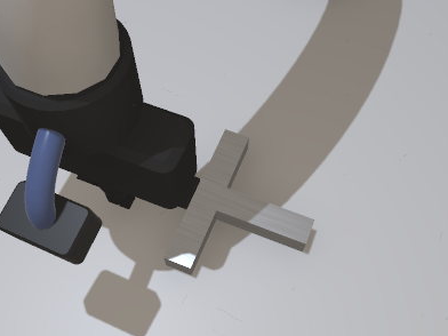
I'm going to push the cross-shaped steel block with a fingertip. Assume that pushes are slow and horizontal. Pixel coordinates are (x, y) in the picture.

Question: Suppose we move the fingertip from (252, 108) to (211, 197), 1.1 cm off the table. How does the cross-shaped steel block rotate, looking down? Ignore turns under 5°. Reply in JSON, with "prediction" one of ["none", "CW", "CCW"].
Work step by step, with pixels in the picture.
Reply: In the picture, it goes mostly down.
The center of mass is at (209, 198).
The push's line passes through the center of mass.
Pushing down, through the center of mass, slides it with almost no turn.
Answer: {"prediction": "none"}
